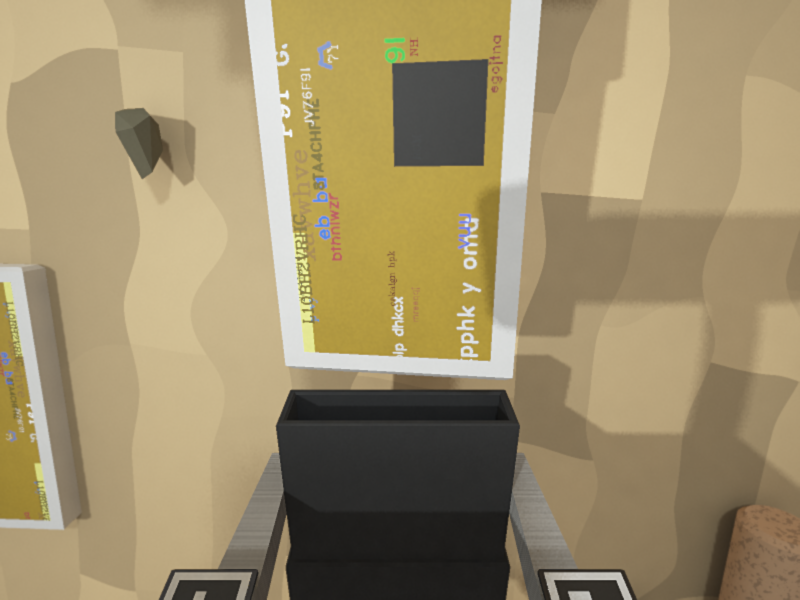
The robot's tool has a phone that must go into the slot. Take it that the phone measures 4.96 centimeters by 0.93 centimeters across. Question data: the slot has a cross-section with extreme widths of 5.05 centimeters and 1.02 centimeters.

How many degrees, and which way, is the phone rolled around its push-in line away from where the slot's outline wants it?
8.1° clockwise.
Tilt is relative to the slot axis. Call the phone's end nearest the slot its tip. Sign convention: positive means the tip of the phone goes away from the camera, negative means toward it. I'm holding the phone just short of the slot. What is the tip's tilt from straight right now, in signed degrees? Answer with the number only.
-2.6
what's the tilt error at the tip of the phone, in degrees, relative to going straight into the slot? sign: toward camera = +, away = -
+2.6°
